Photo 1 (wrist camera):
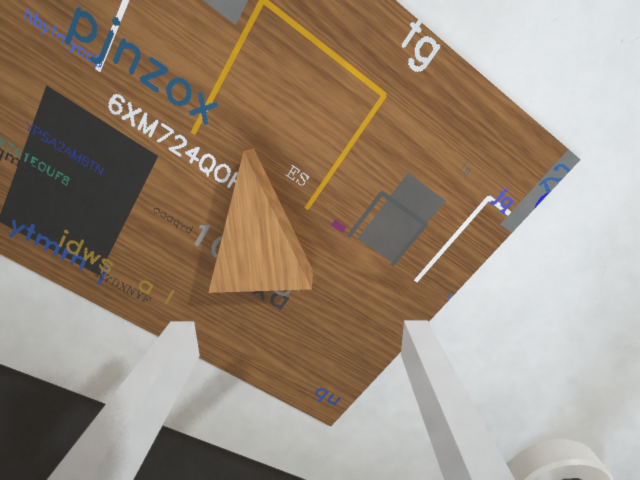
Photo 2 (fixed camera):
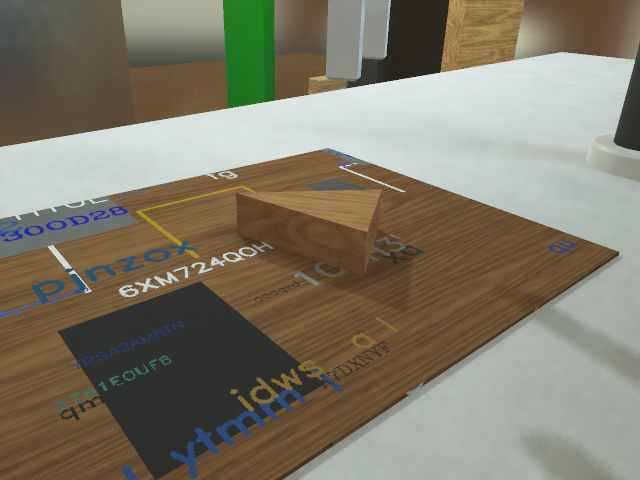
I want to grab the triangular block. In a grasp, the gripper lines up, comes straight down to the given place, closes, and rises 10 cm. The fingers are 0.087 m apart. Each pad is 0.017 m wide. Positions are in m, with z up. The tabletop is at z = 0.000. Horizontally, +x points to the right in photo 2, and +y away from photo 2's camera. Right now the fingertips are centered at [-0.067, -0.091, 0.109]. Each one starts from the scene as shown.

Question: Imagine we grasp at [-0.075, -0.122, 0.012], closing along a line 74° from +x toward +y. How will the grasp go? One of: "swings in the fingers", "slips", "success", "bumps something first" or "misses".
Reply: success

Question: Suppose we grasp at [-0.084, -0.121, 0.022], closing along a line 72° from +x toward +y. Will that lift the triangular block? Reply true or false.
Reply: true

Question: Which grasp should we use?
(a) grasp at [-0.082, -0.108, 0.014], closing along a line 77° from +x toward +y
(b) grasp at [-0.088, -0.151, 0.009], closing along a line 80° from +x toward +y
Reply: (a)

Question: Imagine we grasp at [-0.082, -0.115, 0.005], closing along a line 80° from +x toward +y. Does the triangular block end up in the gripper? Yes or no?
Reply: Yes

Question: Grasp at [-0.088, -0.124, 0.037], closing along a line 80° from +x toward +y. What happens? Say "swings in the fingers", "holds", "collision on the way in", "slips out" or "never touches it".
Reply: never touches it

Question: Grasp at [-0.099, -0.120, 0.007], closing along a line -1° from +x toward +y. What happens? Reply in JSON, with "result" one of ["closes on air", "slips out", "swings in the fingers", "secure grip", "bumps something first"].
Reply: {"result": "bumps something first"}

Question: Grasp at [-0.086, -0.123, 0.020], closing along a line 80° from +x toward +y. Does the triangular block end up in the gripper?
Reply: Yes.

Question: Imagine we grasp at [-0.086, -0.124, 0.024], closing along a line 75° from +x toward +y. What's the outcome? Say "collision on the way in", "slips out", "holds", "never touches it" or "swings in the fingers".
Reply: holds
